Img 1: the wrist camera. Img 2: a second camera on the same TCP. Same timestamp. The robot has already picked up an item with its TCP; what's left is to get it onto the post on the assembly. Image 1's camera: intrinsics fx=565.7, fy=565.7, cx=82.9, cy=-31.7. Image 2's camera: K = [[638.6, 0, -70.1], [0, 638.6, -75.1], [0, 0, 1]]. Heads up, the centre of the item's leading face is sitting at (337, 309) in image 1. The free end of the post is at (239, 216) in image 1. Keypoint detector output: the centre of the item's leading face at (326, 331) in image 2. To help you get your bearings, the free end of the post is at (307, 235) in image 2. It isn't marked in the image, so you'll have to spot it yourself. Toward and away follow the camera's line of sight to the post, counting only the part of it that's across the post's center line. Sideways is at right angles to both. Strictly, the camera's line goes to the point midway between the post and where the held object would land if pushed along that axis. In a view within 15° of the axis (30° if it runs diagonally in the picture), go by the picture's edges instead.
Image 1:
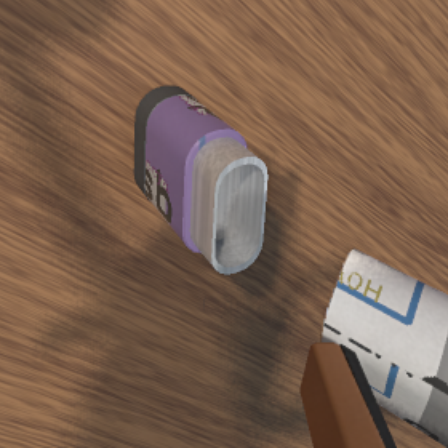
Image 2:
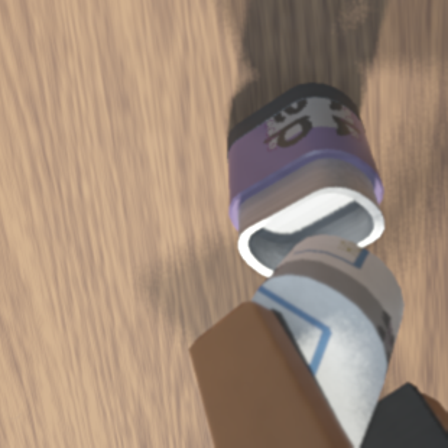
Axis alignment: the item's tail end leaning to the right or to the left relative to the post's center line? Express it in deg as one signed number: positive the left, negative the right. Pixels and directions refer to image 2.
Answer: 12

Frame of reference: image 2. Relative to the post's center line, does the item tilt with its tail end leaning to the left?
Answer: yes
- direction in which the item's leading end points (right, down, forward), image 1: [-0.77, -0.23, 0.60]

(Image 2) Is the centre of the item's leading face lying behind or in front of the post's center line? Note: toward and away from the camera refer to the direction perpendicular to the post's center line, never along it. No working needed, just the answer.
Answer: in front

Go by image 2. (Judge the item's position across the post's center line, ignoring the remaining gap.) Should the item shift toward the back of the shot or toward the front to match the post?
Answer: Toward the back
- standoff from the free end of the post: 0.031 m
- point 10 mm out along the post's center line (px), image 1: (264, 240)
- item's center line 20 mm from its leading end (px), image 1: (442, 369)

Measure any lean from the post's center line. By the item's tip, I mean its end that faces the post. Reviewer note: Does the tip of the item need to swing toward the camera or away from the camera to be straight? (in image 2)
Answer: The tip needs to swing 28° toward the camera.

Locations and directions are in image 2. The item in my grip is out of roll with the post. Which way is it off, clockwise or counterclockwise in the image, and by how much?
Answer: Counterclockwise, by 30°.

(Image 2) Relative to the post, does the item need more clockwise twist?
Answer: Yes.
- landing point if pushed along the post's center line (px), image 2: (307, 219)
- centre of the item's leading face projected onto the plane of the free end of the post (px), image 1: (249, 223)
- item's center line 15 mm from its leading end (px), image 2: (310, 360)
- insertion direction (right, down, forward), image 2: [0.39, -0.31, 0.87]
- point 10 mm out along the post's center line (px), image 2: (313, 267)

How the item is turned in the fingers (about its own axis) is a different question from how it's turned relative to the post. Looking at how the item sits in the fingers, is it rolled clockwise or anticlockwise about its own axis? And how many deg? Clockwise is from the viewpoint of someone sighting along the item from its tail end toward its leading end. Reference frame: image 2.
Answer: anticlockwise, 25°
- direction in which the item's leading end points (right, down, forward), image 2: [0.65, 0.13, 0.75]
